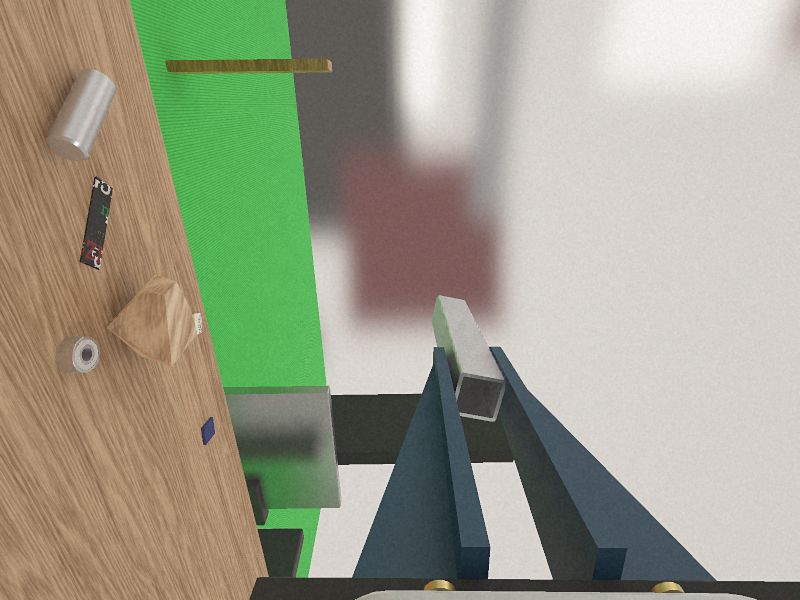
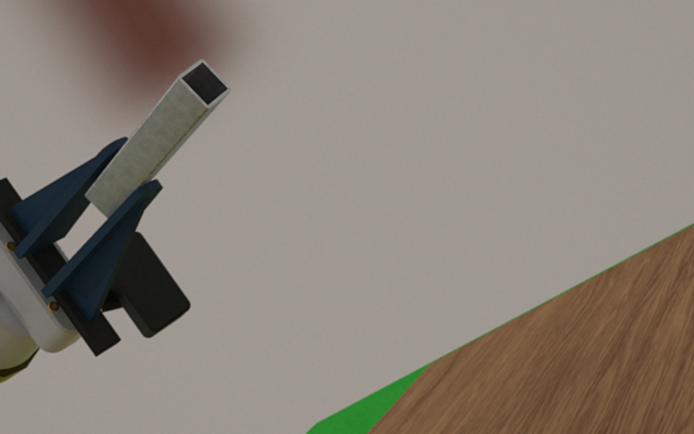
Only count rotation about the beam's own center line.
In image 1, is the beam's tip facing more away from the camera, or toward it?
away
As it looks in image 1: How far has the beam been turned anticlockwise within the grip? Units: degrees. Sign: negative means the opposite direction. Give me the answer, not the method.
-12
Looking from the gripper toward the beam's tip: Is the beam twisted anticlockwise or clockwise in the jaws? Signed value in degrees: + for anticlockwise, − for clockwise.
-12
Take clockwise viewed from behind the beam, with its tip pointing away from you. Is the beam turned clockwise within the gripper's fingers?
yes
